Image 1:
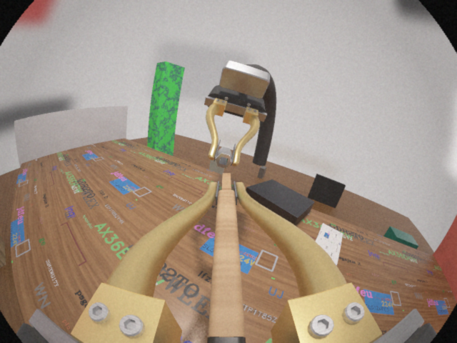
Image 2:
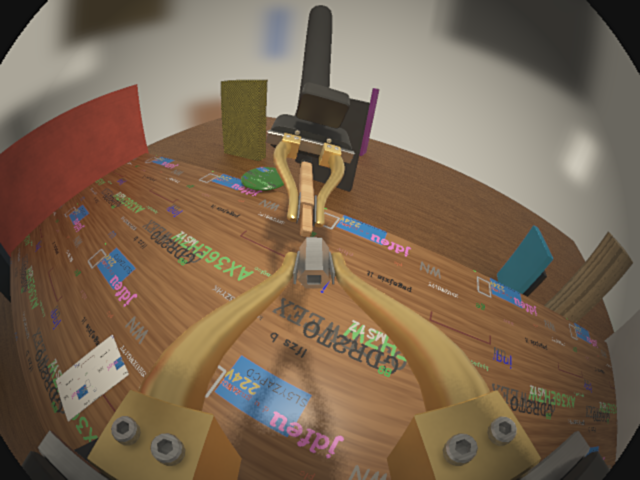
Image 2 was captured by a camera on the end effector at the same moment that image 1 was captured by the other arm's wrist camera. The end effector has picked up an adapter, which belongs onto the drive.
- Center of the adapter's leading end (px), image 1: (223, 160)
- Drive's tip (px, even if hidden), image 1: (226, 176)
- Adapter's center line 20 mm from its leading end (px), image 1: (224, 154)
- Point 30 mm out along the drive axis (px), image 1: (226, 162)
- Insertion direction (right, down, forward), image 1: [0.00, 0.45, -0.89]
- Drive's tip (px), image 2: (306, 233)
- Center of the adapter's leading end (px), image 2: (314, 247)
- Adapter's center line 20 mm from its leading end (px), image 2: (314, 275)
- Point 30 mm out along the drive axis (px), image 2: (306, 269)
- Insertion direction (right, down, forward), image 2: [-0.04, -0.67, 0.74]
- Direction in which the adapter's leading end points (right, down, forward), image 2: [-0.01, -0.67, 0.74]
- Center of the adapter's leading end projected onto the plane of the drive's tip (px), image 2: (313, 226)
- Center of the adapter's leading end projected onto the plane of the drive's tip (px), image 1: (223, 169)

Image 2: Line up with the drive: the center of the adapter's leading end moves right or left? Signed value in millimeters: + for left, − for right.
4.3

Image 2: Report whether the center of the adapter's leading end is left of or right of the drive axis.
Right

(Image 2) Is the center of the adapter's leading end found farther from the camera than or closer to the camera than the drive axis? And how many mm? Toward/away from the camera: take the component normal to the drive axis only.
Closer, 5.2 mm

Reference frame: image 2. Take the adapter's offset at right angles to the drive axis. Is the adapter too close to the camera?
Yes.

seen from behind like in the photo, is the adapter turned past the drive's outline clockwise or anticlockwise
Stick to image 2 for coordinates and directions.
anticlockwise

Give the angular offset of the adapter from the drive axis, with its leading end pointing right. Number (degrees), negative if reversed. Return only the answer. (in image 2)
2

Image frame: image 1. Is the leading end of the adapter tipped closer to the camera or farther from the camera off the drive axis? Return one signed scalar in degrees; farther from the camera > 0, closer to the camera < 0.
-1
